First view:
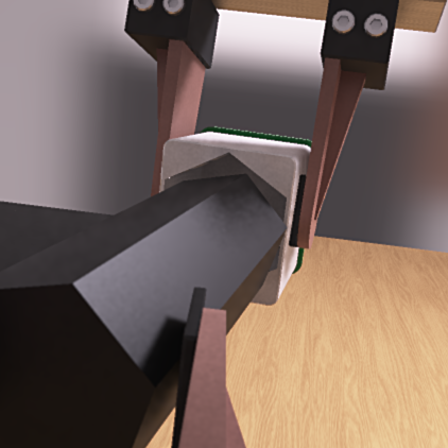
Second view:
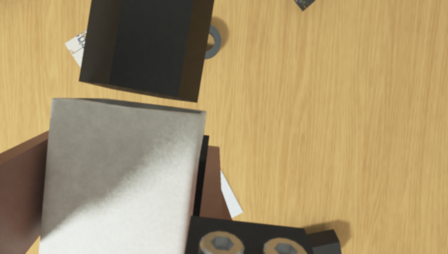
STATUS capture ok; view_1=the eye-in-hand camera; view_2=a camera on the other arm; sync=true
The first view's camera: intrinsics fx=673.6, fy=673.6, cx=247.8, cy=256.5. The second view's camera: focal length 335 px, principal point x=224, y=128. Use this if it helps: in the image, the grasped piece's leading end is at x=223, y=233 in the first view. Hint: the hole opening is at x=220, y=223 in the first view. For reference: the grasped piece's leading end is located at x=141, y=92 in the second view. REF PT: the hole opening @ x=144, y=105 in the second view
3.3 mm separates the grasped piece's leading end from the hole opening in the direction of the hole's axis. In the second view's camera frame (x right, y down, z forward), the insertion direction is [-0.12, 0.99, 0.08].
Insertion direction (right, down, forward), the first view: [0.19, -0.22, 0.96]

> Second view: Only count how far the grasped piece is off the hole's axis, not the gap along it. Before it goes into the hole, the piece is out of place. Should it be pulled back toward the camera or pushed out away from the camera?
Pulled back

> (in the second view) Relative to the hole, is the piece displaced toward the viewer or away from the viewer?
Away from the viewer

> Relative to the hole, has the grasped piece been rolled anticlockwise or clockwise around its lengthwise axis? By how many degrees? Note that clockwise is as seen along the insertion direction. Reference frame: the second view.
15 deg clockwise

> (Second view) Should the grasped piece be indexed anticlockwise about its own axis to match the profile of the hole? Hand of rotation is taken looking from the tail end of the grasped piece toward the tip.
Yes
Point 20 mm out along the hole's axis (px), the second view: x=152, y=30
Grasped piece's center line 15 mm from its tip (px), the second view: x=149, y=38

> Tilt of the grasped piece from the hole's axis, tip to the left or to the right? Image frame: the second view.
Left

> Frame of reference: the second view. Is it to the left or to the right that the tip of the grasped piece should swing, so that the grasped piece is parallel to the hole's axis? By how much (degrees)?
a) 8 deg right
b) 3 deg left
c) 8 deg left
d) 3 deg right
d

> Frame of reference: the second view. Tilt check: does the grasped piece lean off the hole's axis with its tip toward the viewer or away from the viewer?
Toward

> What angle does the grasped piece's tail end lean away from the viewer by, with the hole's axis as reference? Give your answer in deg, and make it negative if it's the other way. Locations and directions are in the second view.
3
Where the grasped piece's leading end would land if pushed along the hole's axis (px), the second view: x=139, y=104
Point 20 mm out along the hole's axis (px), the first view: x=199, y=239
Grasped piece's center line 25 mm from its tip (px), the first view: x=190, y=261
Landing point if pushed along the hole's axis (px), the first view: x=226, y=230

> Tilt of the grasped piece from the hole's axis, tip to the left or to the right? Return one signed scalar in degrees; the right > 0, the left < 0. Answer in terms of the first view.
3

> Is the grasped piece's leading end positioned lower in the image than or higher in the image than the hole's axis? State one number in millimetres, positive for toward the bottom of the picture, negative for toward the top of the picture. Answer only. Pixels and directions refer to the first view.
2

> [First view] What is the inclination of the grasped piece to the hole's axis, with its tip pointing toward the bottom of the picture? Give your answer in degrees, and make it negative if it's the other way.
-3

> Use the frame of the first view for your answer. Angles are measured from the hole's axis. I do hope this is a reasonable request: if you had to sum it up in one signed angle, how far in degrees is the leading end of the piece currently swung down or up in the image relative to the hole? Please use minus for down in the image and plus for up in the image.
+3°
